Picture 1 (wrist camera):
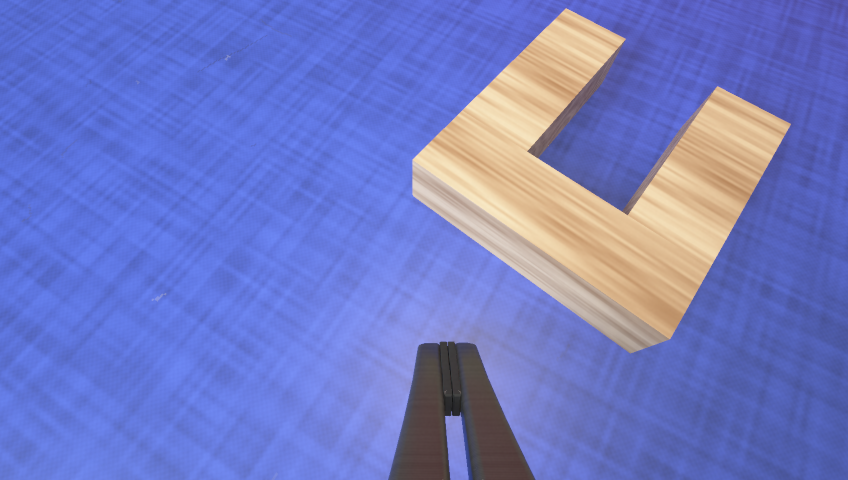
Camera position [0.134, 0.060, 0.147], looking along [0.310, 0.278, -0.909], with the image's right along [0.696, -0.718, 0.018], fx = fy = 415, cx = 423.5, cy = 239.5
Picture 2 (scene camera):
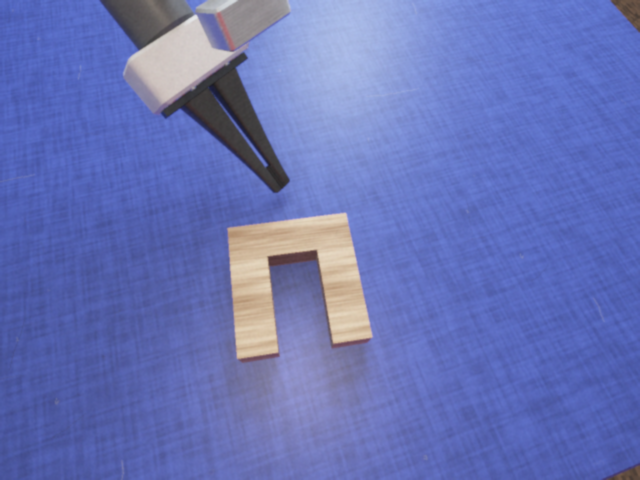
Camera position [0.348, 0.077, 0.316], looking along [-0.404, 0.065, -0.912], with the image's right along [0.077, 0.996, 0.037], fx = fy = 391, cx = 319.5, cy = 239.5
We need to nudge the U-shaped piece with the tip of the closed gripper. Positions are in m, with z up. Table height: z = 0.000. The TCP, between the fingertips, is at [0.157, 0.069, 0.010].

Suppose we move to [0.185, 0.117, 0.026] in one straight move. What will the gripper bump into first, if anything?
Nothing

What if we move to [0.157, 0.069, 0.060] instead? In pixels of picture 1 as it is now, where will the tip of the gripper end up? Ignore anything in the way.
[462, 310]

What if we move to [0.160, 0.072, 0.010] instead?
[446, 338]

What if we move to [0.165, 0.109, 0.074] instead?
[357, 140]
